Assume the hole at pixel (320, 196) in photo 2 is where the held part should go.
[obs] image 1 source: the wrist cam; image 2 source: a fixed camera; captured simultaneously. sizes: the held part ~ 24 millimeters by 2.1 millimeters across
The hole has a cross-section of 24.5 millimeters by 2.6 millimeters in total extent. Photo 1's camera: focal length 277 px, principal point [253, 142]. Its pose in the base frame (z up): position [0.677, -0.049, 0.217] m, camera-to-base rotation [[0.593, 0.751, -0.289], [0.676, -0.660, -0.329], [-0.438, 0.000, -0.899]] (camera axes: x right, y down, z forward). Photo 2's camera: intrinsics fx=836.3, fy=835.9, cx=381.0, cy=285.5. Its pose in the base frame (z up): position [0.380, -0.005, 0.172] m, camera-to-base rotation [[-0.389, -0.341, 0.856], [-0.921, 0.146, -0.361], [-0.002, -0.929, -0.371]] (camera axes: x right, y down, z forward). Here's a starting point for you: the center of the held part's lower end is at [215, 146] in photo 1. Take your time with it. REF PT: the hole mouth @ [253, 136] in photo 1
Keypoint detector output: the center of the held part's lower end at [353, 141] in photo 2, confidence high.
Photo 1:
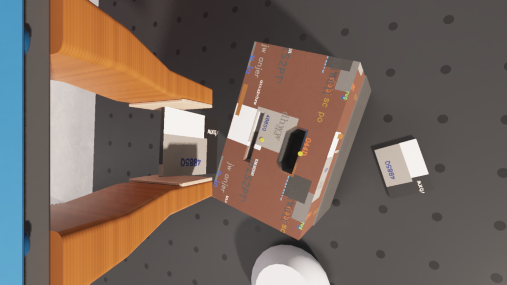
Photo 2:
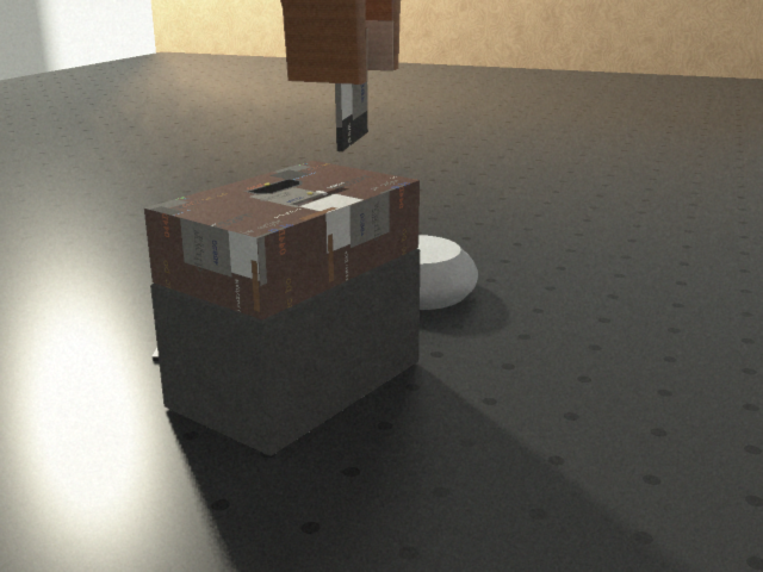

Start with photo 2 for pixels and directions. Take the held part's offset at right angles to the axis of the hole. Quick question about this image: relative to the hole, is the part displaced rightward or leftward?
It's displaced rightward.
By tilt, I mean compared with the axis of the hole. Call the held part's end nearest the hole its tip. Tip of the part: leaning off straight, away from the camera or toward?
Away
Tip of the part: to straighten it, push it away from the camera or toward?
Toward
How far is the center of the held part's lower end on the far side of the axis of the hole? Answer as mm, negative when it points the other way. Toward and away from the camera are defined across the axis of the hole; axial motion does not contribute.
+0.4
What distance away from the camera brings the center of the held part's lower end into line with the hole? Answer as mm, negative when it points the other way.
-0.4
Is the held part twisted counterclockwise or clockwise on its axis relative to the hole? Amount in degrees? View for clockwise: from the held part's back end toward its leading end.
counterclockwise, 18.6°
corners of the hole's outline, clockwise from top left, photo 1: [258, 111], [263, 113], [248, 161], [244, 159]
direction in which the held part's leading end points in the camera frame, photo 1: [0.45, 0.06, 0.89]
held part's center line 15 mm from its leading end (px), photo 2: [352, 96]
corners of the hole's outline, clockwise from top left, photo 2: [292, 203], [341, 187], [347, 189], [298, 205]
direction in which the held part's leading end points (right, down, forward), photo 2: [0.01, 0.90, 0.43]
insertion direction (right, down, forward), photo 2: [0.00, 0.93, 0.37]
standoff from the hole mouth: 18.0 mm
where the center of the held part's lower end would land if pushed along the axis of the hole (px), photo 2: [353, 195]
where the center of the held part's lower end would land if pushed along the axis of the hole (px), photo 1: [235, 145]
